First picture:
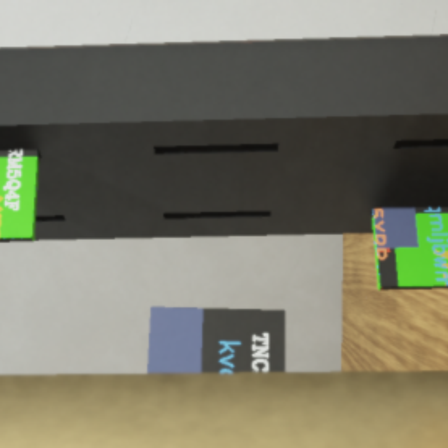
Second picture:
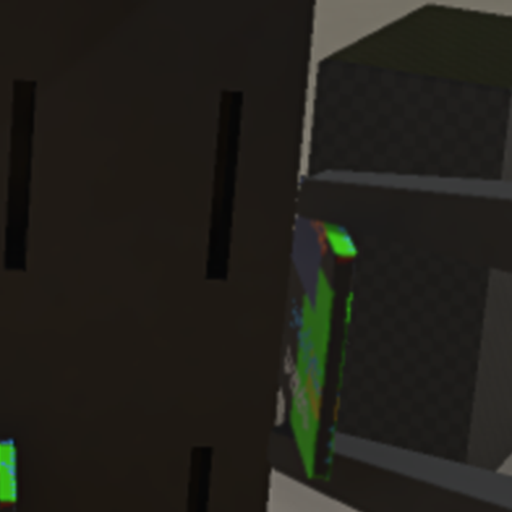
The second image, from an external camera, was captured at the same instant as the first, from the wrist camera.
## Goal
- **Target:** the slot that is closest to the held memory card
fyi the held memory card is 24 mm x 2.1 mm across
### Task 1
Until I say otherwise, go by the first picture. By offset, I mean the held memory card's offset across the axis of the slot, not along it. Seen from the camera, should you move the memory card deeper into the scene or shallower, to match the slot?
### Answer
Deeper

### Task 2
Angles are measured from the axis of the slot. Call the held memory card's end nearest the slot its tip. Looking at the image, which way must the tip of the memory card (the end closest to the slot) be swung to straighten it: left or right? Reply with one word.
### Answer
left
